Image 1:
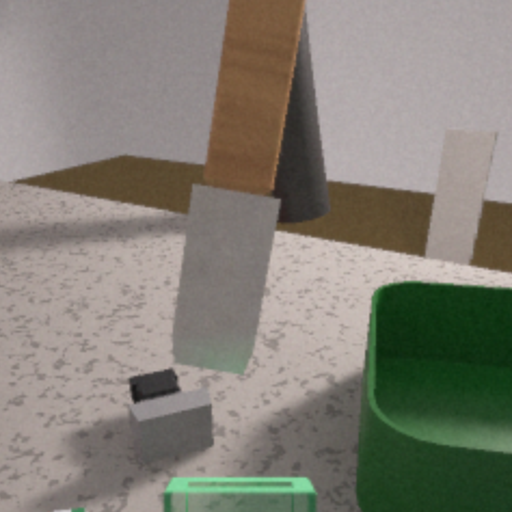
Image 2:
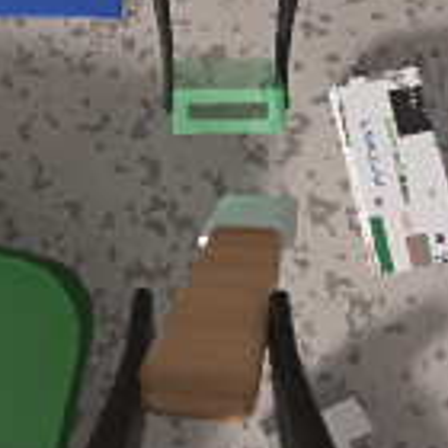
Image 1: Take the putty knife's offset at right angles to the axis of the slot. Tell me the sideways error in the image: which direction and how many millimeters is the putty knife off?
Left, 8.5 mm

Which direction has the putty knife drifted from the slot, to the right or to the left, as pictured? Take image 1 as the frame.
It has drifted to the left.

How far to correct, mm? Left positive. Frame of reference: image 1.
-8.5 mm

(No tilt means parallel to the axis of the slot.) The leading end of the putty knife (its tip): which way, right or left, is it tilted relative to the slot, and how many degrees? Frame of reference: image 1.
Left, 9°

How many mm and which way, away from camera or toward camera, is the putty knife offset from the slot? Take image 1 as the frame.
17.2 mm away from the camera.

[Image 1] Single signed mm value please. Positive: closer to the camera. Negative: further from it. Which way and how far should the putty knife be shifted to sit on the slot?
17.2

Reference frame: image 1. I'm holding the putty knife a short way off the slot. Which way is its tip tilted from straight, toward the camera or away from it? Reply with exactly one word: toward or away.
away

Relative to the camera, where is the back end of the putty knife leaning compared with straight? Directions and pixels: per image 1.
Toward the camera

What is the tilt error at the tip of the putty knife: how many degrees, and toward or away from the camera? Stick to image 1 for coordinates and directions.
14° away from the camera
